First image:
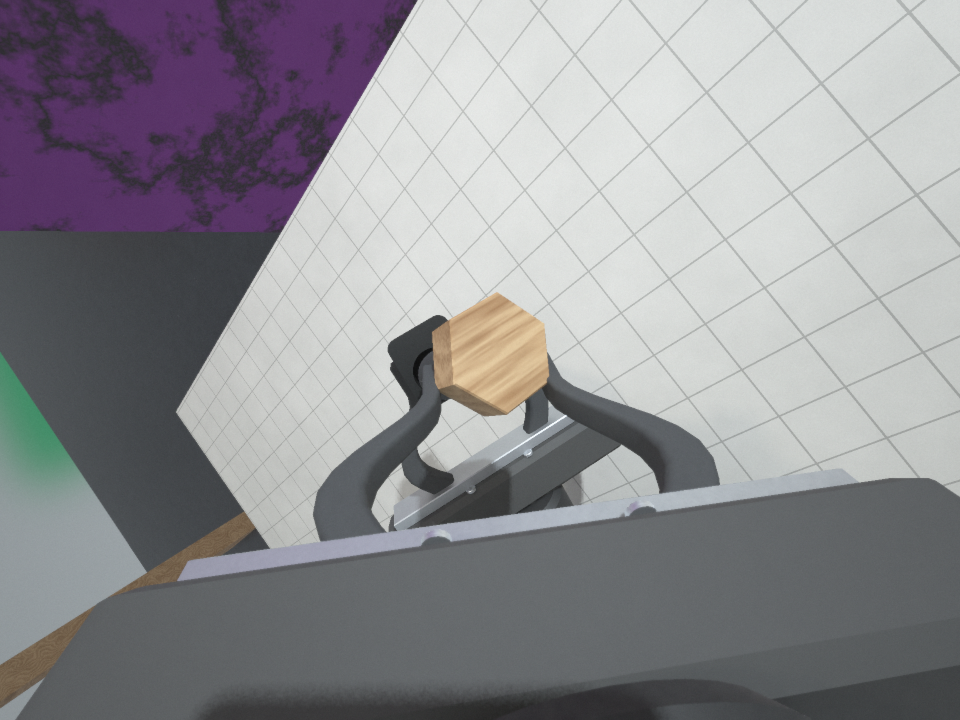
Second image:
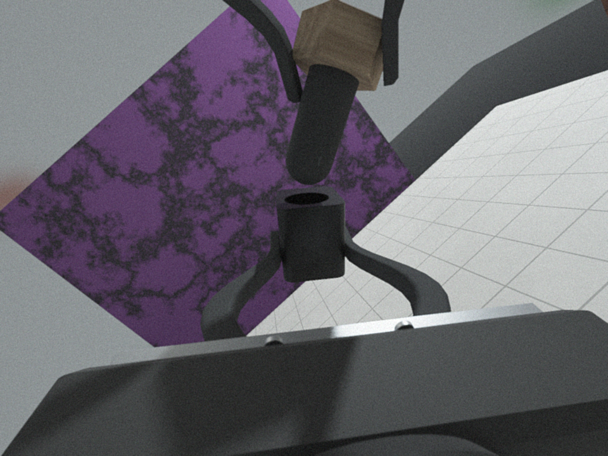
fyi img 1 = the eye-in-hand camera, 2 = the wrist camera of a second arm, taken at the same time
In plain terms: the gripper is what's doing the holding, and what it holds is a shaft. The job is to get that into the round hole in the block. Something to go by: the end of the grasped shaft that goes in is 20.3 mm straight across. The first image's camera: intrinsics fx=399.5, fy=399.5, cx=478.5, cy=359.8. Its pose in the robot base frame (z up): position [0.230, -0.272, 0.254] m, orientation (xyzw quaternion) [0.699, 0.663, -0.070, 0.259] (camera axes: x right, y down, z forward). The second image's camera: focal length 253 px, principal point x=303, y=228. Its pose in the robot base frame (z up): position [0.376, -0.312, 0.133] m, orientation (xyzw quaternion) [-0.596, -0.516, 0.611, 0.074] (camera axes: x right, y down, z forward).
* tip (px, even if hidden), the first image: x=436, y=377
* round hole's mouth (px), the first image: x=436, y=370
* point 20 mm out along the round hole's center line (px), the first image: x=438, y=375
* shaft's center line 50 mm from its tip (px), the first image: x=488, y=357
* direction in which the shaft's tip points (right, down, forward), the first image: [-0.42, 0.16, 0.90]
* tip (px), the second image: x=302, y=183
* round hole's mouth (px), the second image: x=306, y=198
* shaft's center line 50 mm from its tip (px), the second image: x=339, y=57
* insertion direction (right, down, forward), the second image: [0.06, 0.93, 0.37]
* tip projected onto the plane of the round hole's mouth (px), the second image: x=303, y=199
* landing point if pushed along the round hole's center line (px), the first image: x=435, y=375

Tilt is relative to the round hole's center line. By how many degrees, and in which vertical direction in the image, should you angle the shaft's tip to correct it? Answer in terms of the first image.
12° up

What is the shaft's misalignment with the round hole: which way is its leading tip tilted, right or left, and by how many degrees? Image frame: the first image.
Left, 16 degrees

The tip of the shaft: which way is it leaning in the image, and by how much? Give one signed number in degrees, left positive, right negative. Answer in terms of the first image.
16°

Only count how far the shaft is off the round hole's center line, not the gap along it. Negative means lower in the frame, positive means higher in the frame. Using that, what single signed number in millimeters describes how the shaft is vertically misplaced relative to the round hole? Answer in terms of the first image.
-2 mm

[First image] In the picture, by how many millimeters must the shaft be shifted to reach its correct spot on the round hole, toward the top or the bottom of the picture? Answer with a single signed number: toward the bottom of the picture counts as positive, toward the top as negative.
-2 mm

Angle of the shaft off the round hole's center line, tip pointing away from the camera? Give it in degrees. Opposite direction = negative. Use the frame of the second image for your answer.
-4

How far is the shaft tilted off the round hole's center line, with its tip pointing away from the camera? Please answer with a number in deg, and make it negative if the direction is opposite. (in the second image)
-4
